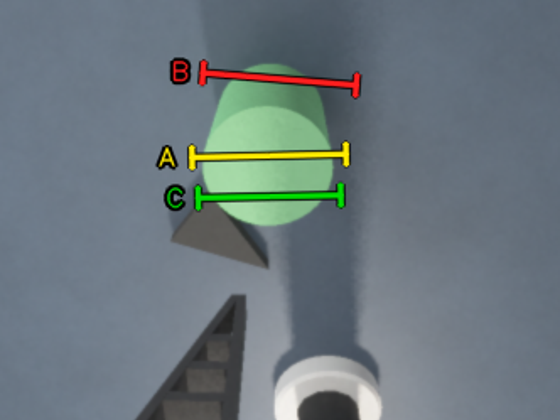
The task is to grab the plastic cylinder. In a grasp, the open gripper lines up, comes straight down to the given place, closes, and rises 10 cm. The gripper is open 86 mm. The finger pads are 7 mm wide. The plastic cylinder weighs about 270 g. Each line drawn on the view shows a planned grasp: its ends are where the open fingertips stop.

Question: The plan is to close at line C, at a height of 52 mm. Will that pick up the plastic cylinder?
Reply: No
